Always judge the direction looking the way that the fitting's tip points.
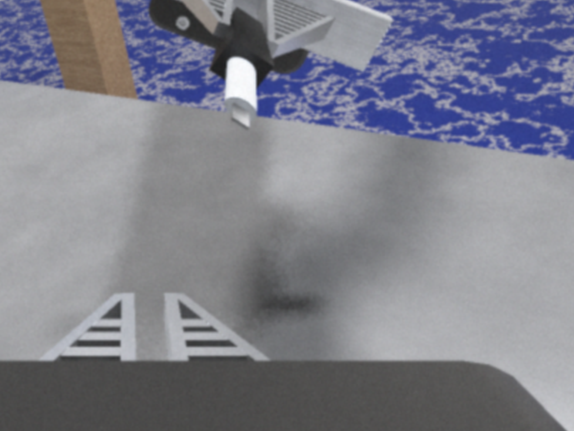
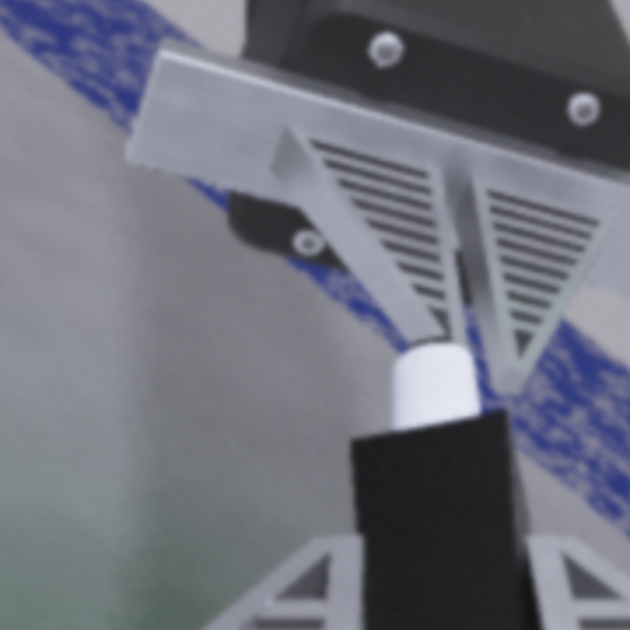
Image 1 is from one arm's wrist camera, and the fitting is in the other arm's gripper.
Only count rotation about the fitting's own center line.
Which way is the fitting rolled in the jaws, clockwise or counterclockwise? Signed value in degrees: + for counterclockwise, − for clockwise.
12
